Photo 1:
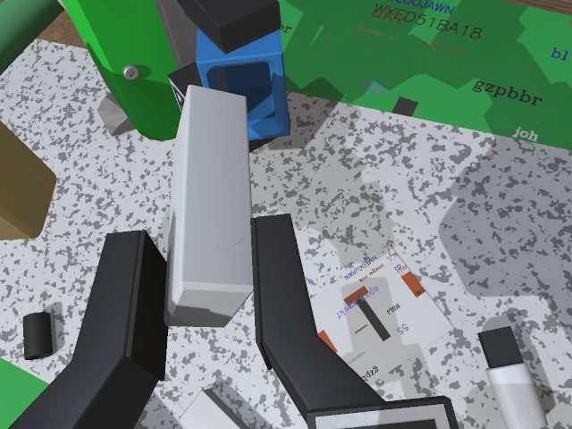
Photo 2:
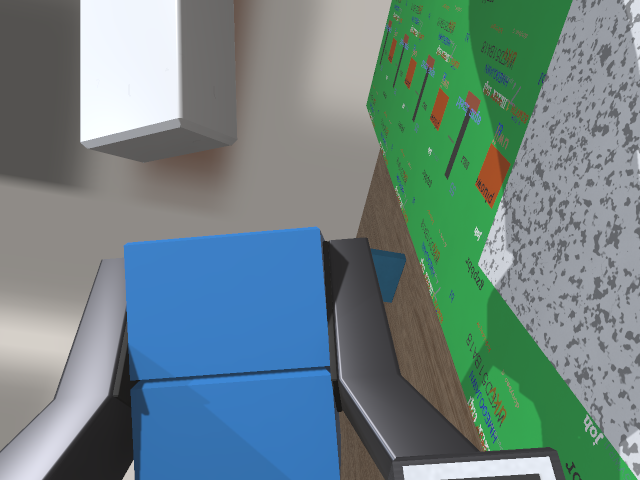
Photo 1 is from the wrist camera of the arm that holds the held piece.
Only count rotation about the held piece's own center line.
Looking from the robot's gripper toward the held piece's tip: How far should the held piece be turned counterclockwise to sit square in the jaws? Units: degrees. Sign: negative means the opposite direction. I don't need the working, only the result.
25
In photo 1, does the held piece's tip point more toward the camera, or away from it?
away
